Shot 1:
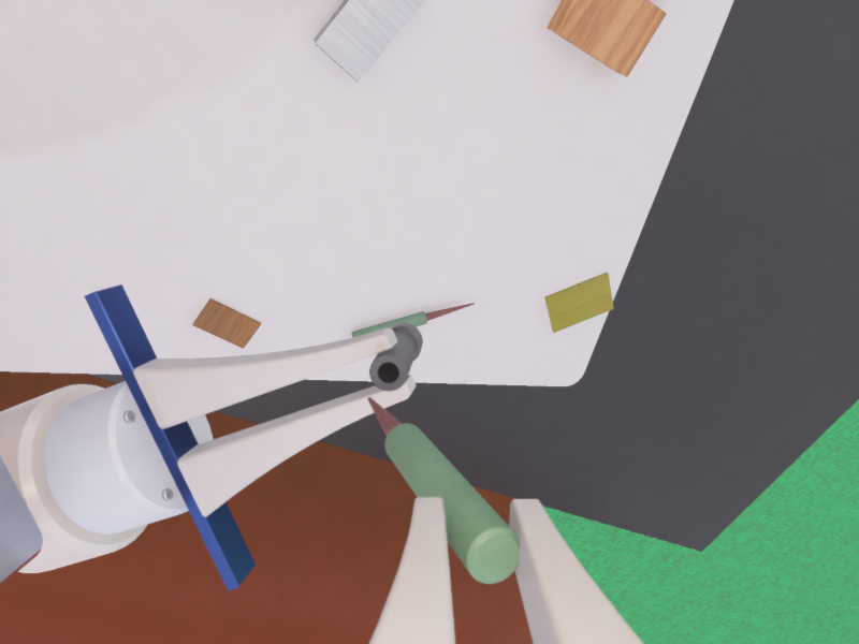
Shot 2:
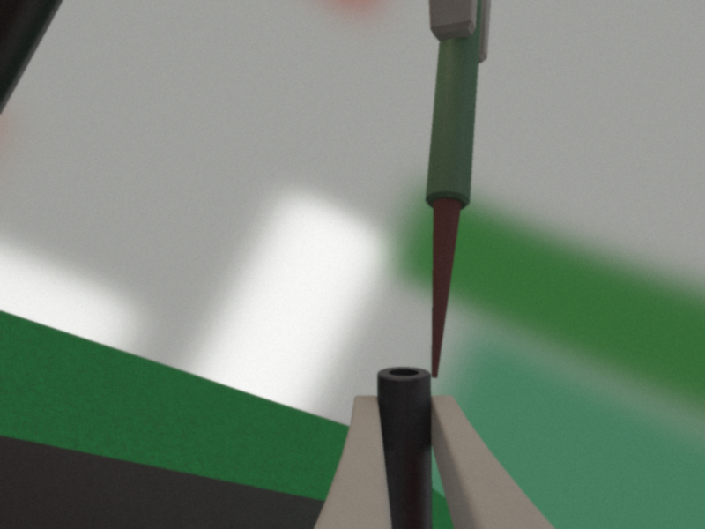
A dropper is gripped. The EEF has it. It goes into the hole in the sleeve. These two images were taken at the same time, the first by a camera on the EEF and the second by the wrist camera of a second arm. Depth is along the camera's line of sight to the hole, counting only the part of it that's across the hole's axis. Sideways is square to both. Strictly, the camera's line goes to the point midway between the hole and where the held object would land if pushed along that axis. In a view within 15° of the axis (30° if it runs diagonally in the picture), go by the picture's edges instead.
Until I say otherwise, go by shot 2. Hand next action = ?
Swing the dropper's rear end 5° left and 20° to the near side, pivoting on its tip. Shift the dropper 7.3 mm left and 8.7 mm to the far side. Then push it straight in.
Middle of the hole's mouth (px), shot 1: [388, 372]
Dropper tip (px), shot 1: [369, 399]
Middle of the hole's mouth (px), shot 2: [403, 372]
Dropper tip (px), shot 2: [434, 377]
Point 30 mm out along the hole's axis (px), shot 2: [402, 252]
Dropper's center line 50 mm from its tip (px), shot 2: [448, 184]
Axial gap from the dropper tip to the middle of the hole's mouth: 1.0 mm
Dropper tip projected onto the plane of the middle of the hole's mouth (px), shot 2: [434, 381]
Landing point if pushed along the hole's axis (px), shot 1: [370, 398]
